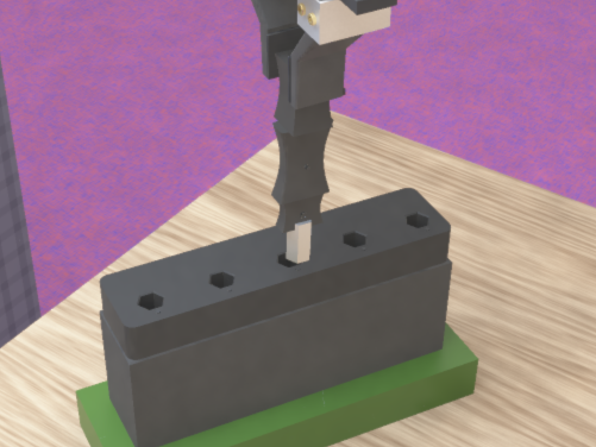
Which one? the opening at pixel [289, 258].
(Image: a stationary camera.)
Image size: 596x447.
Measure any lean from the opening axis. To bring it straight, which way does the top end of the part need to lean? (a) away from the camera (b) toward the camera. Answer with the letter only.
b
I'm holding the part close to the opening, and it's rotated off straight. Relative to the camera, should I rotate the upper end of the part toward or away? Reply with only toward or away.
toward
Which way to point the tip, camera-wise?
Away from the camera.
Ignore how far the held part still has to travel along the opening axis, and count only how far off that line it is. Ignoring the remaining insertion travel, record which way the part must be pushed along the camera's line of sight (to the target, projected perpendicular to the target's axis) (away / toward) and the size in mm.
Away, 20 mm
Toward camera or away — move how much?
20 mm away from the camera.
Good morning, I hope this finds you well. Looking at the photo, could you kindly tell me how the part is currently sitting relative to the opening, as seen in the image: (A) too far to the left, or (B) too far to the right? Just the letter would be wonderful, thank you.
B
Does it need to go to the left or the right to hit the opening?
left
